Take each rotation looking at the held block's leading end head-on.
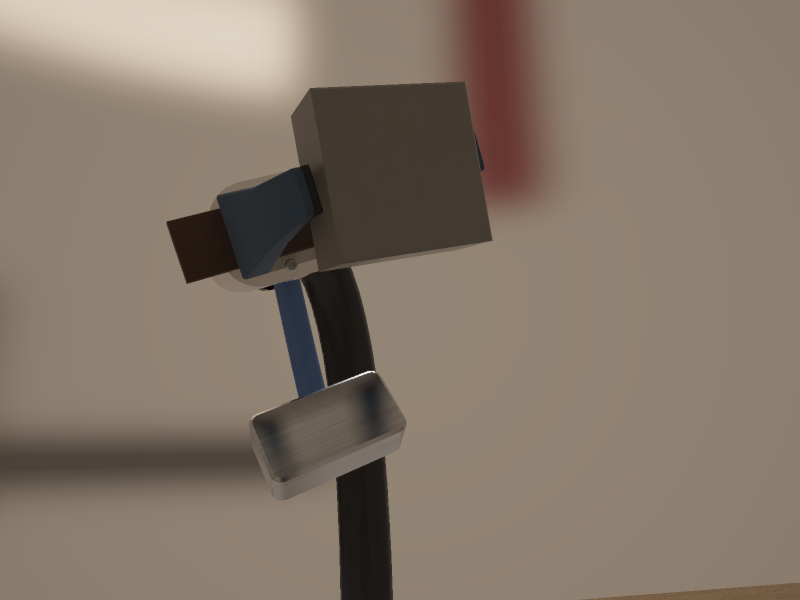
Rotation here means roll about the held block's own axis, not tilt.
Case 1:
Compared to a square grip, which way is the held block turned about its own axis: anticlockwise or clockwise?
clockwise
